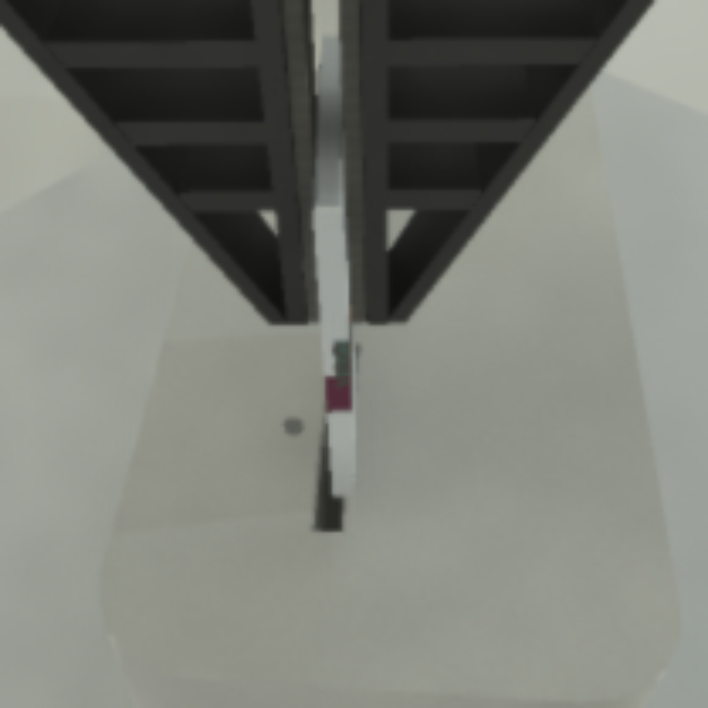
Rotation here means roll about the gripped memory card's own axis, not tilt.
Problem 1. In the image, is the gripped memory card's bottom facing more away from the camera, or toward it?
away

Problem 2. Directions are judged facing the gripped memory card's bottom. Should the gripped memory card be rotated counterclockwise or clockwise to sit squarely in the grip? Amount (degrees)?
0°
